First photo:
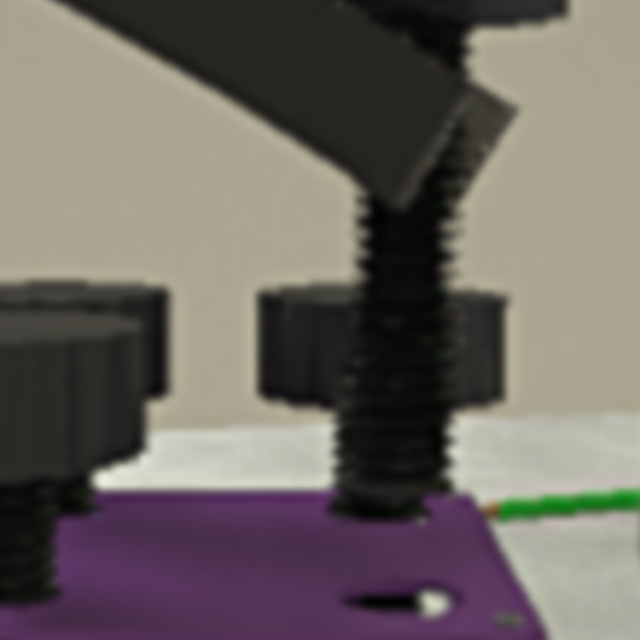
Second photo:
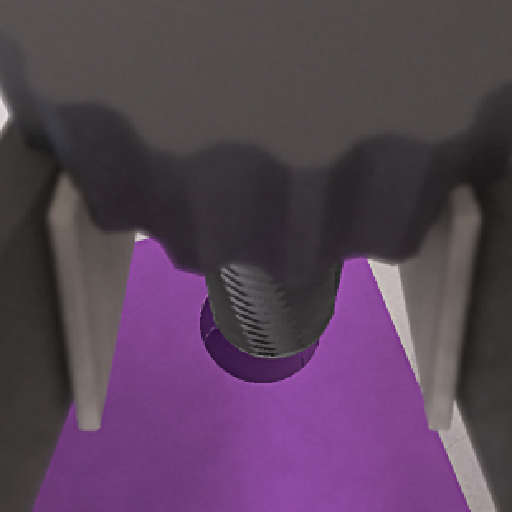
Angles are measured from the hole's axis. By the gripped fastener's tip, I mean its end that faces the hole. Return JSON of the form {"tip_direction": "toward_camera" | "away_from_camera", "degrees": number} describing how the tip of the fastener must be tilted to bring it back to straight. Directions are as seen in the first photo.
{"tip_direction": "away_from_camera", "degrees": 4}
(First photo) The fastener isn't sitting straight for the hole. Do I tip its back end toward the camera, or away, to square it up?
Toward
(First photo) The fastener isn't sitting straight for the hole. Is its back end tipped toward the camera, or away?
Away
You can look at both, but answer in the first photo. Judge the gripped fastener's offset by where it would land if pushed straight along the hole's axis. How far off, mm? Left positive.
1.7 mm
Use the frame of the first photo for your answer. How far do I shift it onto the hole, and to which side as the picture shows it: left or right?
1.7 mm to the right
